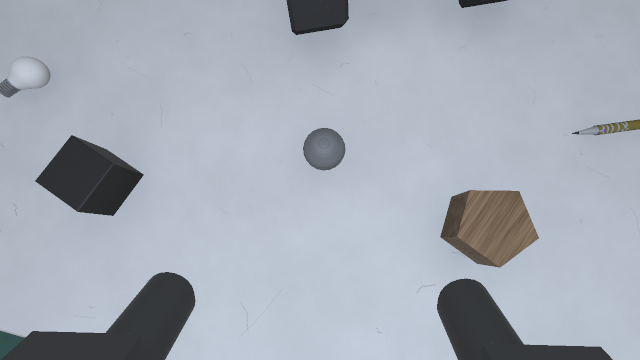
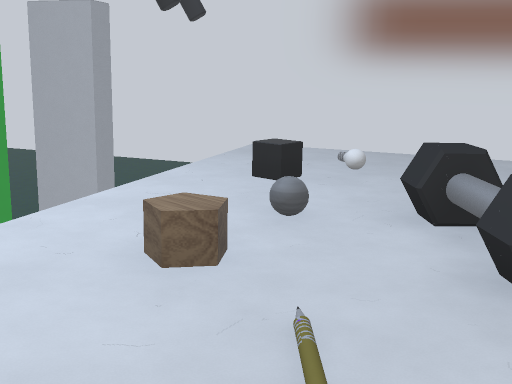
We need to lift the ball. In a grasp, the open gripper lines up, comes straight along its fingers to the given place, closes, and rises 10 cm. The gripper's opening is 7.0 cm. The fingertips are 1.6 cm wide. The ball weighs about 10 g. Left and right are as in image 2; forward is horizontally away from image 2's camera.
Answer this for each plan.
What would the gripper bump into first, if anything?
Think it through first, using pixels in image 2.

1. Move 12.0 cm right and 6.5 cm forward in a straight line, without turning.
Path of the gripper's tip: [186, 12] to [331, 22]
Height above the table: 15.6 cm to 15.6 cm
Nothing is in the way.
Answer: Nothing
